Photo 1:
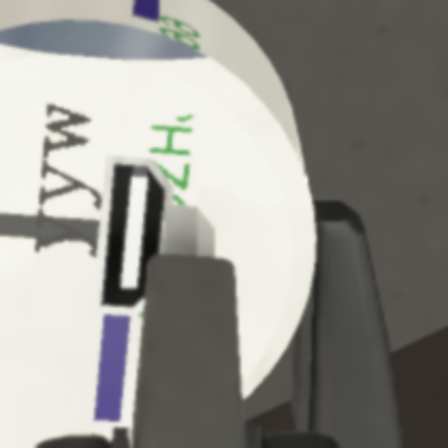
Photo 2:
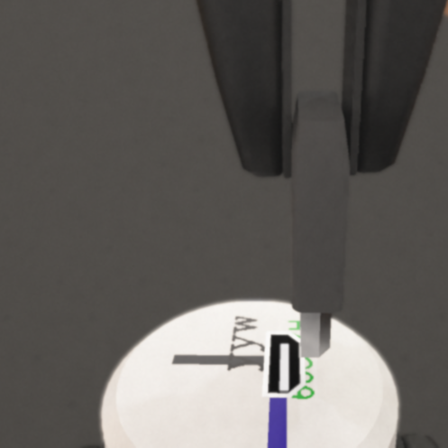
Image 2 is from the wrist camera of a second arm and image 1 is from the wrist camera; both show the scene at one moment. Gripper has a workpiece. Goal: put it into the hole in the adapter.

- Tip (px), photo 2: x=313, y=327
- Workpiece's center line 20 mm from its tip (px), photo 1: x=182, y=430
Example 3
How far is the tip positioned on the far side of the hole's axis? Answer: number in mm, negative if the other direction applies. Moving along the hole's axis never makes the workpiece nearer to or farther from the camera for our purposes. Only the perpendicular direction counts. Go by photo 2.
0.5
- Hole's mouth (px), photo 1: x=133, y=237
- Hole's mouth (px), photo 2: x=284, y=361
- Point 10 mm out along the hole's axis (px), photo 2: x=284, y=310
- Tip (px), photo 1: x=184, y=273
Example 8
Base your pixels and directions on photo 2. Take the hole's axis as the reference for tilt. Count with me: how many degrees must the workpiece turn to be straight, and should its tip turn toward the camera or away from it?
4.5 degrees, toward the camera.
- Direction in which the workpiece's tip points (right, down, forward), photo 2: [0.02, 0.90, 0.44]
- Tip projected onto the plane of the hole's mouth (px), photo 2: x=313, y=360
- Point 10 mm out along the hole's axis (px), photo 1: x=129, y=293
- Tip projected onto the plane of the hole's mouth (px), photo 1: x=184, y=237
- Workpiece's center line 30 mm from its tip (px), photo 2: x=317, y=153
